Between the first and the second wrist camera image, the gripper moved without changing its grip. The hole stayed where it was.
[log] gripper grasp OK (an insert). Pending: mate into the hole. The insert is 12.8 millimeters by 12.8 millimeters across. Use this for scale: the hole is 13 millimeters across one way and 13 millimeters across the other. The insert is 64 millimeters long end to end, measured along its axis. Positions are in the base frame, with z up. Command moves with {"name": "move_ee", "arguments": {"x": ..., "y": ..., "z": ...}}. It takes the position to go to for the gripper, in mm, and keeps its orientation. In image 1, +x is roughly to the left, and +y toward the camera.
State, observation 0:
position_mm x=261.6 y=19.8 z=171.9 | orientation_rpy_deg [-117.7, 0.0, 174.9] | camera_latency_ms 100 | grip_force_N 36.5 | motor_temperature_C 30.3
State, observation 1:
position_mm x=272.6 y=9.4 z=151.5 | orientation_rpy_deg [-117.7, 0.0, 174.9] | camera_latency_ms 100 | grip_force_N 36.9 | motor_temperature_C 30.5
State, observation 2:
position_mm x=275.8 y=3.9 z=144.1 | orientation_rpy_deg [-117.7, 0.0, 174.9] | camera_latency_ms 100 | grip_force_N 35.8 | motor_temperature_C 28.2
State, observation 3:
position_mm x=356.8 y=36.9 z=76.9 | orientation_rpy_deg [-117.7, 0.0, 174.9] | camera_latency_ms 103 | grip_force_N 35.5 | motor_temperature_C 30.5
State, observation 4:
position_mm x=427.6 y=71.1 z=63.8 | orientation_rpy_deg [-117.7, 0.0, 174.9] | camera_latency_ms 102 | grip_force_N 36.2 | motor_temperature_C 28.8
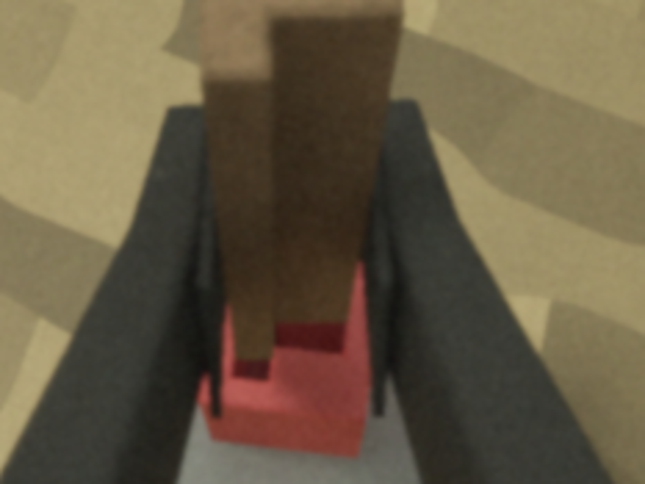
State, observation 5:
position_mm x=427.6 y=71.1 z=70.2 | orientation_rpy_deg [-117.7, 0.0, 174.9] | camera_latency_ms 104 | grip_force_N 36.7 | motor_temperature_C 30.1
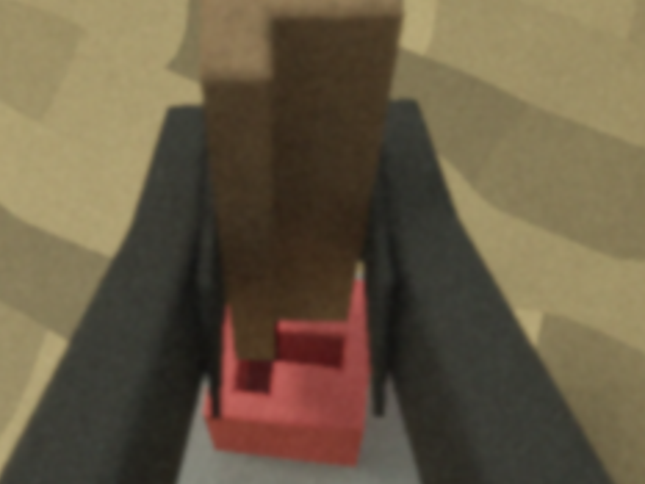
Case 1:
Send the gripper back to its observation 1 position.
{"name": "move_ee", "arguments": {"x": 272.6, "y": 9.4, "z": 151.5}}
